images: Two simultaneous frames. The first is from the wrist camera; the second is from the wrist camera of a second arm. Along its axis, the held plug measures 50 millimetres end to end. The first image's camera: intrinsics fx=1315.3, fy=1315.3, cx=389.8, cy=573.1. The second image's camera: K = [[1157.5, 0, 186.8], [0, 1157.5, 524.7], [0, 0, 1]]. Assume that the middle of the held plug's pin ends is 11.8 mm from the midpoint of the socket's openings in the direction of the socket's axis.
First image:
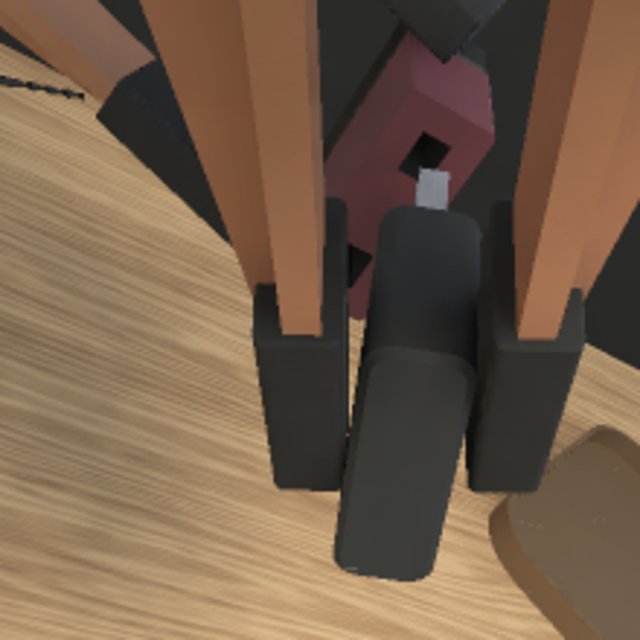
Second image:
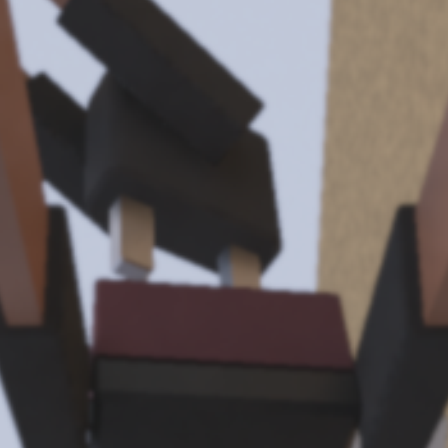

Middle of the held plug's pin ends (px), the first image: (419, 256)
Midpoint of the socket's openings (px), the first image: (385, 214)
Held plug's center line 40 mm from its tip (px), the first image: (404, 428)
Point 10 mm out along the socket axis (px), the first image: (385, 251)
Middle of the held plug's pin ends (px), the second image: (189, 296)
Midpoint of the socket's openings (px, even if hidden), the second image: (213, 322)
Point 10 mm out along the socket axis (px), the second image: (210, 285)
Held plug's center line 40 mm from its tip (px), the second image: (181, 154)
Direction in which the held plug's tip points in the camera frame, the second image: [0.04, 0.80, -0.60]
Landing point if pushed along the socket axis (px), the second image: (192, 341)
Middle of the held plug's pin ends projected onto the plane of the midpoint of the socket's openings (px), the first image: (417, 211)

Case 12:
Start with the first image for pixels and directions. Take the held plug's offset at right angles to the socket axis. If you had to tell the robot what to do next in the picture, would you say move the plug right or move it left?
I'd say move it left.

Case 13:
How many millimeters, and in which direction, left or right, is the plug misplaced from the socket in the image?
5.0 mm, right

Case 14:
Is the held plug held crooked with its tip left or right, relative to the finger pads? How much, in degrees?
Right, 4°

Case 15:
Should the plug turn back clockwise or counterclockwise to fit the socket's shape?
clockwise

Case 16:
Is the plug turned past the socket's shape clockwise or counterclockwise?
counterclockwise

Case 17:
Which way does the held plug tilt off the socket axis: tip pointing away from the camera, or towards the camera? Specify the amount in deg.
Away, 3°

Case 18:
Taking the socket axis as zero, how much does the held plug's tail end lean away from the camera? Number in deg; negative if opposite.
-3

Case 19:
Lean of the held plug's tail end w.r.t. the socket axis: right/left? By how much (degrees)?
Left, 4°

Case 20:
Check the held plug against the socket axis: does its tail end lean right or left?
Left

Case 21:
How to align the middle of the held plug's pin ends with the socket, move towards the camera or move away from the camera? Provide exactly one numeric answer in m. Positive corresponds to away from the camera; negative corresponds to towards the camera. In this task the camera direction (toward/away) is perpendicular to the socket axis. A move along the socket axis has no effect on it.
+0.0003

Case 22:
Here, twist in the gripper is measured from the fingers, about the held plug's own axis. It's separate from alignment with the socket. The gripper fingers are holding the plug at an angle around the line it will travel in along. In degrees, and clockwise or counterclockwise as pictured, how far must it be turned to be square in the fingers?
7 degrees, counterclockwise

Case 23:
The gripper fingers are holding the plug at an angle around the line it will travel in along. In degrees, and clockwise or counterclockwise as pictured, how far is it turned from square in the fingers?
7 degrees, clockwise
